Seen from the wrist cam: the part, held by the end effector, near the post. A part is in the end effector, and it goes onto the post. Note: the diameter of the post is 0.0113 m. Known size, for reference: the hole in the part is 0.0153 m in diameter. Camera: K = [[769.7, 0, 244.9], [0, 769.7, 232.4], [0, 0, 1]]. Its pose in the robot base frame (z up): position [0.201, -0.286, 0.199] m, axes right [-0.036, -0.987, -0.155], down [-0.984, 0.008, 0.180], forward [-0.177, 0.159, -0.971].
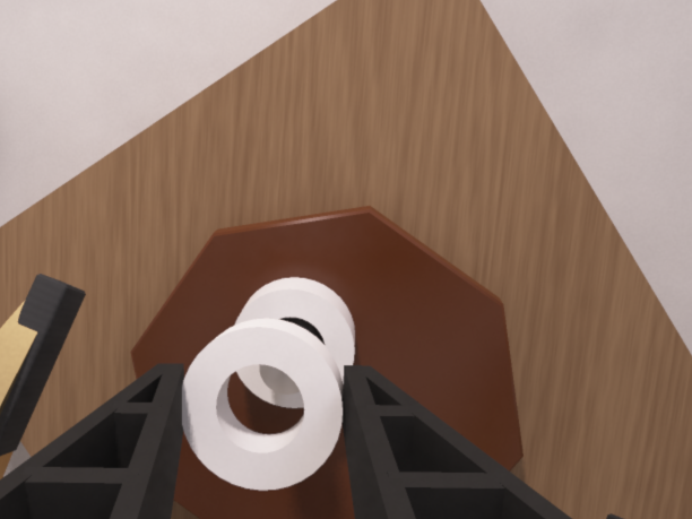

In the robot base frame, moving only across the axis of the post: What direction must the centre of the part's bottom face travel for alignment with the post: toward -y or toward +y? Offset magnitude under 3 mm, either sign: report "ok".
ok
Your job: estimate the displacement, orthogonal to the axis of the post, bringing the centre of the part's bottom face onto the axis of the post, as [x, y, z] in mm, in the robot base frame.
[-2.3, -1.3, 0.0]
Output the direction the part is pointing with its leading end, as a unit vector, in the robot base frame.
[-0.16, 0.01, -0.99]
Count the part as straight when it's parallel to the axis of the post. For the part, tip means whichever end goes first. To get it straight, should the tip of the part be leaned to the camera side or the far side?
Lean it 8.8° to the camera side.
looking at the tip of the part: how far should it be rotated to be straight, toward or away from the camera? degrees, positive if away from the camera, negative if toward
-8.8°
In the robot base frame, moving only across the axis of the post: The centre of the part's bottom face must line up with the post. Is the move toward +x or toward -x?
-x
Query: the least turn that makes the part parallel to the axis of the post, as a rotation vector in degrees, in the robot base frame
[-1, -9, 0]
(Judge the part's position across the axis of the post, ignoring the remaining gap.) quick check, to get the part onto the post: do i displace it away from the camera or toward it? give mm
away from the camera, 1.8 mm
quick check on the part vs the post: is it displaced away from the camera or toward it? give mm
toward the camera, 1.8 mm
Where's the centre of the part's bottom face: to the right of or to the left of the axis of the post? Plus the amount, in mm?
Left, 2.0 mm
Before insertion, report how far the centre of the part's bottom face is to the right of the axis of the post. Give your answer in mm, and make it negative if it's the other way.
-2.0
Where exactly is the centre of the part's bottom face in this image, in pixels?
(267, 393)
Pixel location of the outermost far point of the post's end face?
(278, 392)
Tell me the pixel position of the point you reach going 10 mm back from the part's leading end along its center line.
(260, 407)
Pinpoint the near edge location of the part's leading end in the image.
(290, 322)
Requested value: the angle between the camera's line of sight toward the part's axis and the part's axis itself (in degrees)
14.8°
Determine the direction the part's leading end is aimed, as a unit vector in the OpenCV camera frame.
[0.15, -0.02, 0.99]
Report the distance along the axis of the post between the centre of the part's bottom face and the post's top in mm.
19.3 mm
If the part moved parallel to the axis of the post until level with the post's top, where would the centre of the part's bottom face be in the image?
(279, 358)
